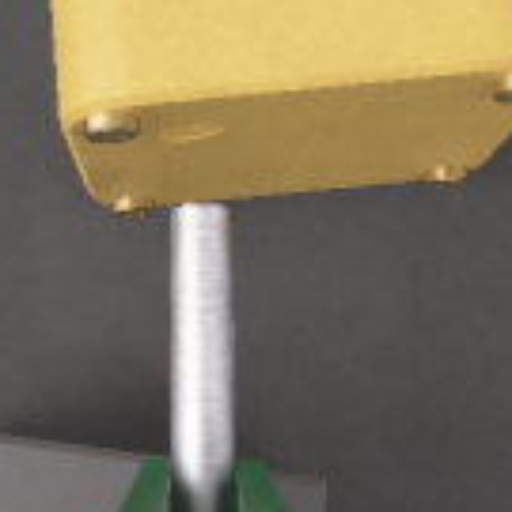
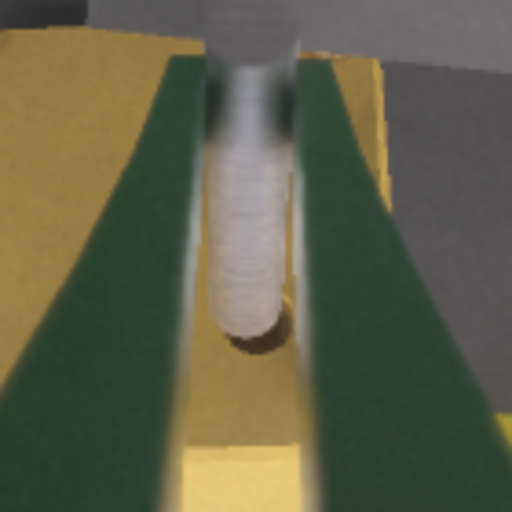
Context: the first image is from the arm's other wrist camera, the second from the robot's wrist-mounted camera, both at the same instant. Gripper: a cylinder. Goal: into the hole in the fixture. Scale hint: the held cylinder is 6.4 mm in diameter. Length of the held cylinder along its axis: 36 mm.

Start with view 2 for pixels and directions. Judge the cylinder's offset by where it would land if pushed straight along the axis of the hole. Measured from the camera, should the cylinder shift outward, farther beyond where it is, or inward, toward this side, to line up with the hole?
Outward
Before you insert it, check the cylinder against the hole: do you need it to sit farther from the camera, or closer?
Farther
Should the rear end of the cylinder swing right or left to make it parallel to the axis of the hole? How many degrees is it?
5.6° left
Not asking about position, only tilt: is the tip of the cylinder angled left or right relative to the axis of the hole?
left
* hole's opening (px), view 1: (188, 132)
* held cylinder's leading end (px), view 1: (201, 210)
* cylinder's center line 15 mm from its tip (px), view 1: (202, 359)
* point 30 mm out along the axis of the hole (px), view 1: (218, 418)
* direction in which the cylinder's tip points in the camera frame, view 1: [0.00, -0.95, 0.33]
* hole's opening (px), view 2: (258, 319)
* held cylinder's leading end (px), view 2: (245, 305)
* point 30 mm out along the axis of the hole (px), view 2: (228, 130)
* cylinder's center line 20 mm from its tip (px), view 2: (248, 173)
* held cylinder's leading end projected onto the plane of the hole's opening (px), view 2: (253, 355)
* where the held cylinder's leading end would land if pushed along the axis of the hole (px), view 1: (192, 122)
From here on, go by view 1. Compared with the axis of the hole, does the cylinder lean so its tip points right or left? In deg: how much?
5.6° right
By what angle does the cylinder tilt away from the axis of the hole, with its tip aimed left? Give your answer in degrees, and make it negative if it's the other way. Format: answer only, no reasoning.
-5.6
